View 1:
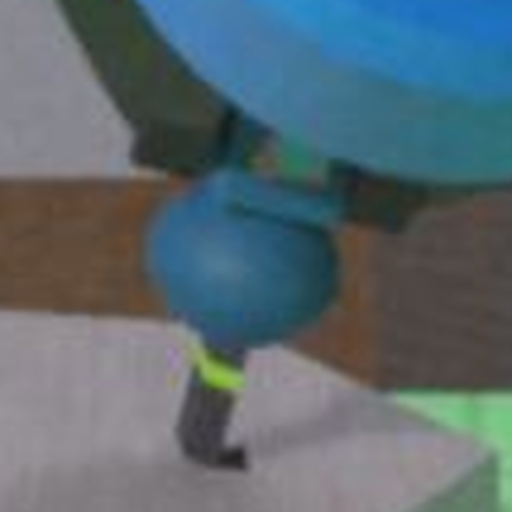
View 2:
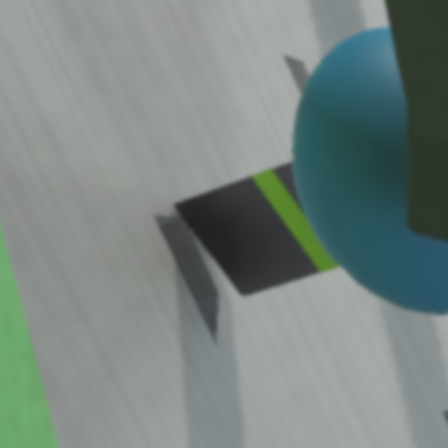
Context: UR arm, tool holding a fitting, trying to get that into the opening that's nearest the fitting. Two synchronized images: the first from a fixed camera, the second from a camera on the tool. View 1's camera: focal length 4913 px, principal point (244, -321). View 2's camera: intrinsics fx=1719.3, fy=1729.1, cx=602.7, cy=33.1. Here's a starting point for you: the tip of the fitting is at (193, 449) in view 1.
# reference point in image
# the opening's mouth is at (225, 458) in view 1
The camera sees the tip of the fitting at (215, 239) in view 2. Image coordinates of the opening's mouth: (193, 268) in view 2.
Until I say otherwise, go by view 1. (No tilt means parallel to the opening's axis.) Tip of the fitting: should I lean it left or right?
Right.
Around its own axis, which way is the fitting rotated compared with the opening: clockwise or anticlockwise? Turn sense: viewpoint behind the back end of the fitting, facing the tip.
Anticlockwise
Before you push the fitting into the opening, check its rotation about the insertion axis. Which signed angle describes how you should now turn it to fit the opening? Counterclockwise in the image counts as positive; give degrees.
-9.1°
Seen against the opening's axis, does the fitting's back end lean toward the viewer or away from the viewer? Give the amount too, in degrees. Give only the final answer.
5.4° toward
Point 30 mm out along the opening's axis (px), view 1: (222, 185)
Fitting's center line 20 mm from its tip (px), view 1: (241, 277)
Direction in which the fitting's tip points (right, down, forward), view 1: [-0.26, 0.95, 0.16]
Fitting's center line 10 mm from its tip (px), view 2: (304, 208)
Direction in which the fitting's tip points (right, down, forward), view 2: [-0.84, 0.30, 0.45]
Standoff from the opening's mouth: 1 mm
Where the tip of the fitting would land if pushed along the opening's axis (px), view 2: (202, 243)
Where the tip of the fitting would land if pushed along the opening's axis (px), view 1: (193, 460)
